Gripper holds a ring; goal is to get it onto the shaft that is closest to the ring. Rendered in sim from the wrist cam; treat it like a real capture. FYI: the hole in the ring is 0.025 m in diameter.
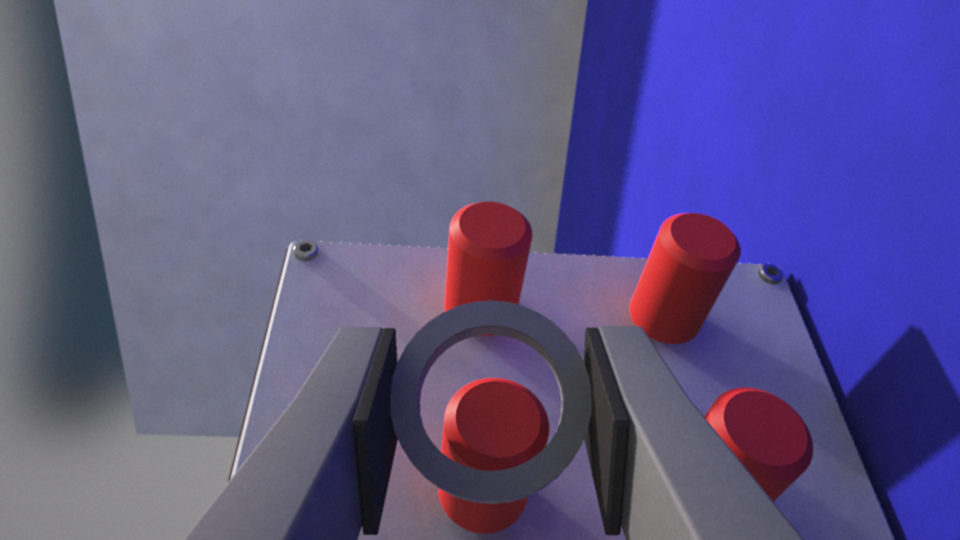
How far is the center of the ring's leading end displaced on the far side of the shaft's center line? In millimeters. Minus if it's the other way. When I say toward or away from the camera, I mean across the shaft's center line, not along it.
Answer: 0

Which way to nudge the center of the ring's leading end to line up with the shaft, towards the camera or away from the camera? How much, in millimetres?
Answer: 0 mm

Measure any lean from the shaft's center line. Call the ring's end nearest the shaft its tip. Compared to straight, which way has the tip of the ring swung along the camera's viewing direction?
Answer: Away from the camera

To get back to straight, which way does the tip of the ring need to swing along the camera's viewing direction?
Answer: Toward the camera
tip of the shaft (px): (498, 417)
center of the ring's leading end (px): (490, 401)
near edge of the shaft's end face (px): (490, 456)
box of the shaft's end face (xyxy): [455, 381, 540, 457]
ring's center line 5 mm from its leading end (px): (490, 395)
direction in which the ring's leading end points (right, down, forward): [0.02, 0.41, 0.91]
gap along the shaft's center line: 6 mm
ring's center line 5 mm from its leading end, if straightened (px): (493, 386)
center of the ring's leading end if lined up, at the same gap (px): (501, 402)
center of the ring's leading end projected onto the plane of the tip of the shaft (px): (487, 417)
